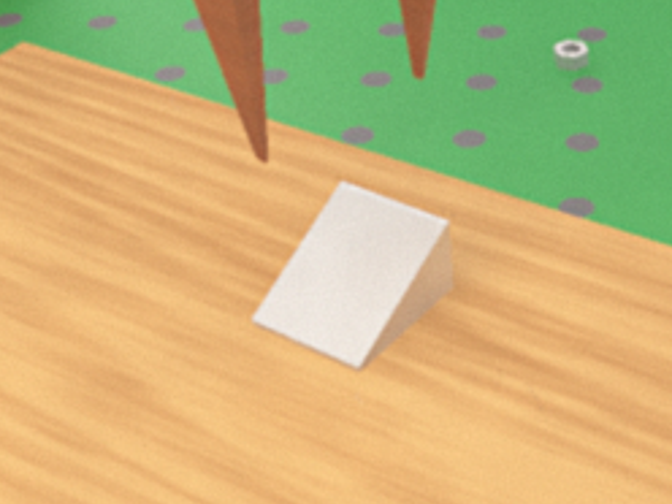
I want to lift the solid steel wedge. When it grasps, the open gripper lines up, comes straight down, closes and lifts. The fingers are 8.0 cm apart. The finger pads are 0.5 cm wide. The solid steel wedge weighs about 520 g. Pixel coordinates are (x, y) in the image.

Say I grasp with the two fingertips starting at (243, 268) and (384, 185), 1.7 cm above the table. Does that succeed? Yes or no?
No
